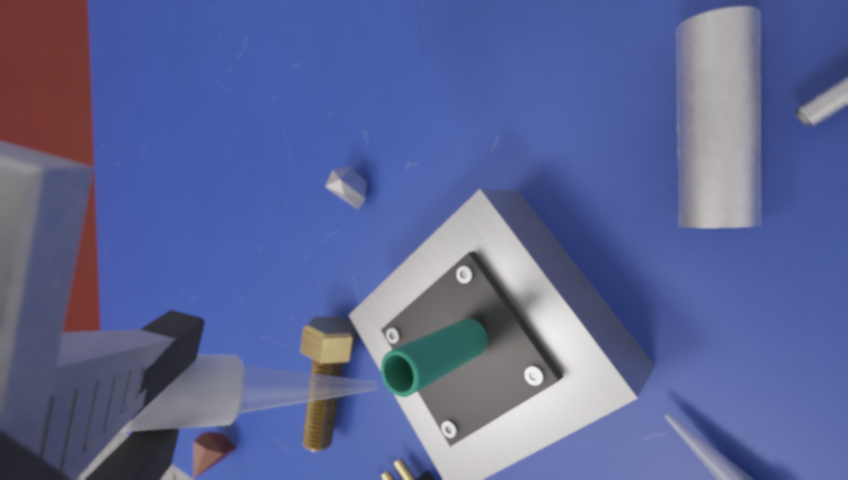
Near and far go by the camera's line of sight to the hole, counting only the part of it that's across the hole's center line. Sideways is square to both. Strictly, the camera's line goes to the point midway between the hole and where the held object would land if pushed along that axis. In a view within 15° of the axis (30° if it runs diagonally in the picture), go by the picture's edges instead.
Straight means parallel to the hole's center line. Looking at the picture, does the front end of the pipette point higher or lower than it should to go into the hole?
lower

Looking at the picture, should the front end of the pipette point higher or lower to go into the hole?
higher

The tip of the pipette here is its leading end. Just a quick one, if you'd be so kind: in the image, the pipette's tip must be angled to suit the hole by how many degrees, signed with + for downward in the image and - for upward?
-21.3°

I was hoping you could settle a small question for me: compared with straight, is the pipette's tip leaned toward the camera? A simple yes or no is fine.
Yes

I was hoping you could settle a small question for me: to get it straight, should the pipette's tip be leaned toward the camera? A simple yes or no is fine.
No
